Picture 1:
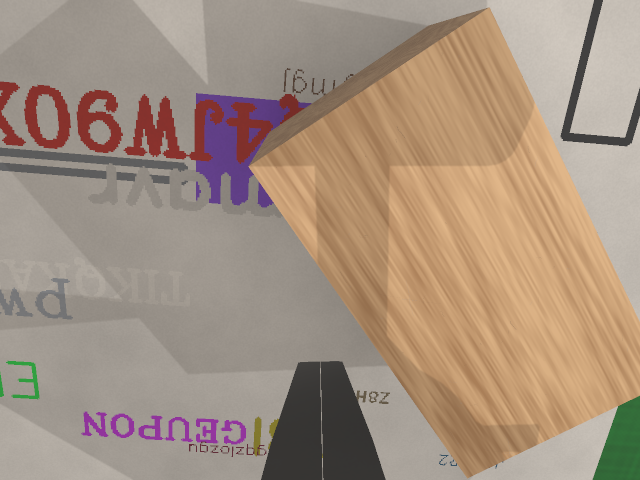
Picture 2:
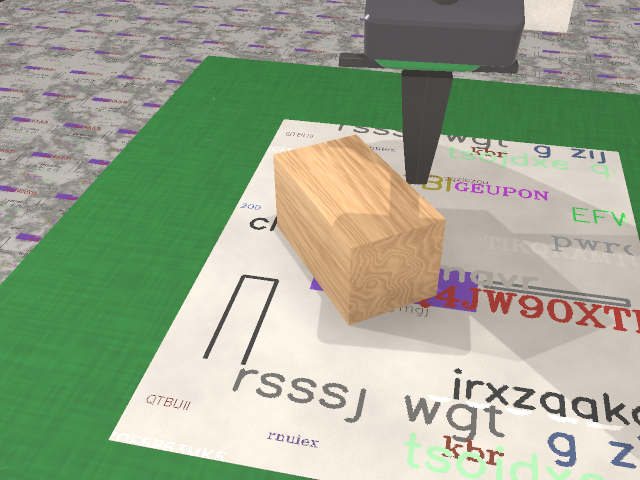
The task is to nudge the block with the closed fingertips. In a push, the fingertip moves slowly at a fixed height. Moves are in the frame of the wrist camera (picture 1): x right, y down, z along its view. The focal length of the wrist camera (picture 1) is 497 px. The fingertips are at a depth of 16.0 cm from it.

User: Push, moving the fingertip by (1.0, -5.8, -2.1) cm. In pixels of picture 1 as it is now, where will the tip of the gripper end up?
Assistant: (357, 177)

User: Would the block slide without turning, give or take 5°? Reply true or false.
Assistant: false
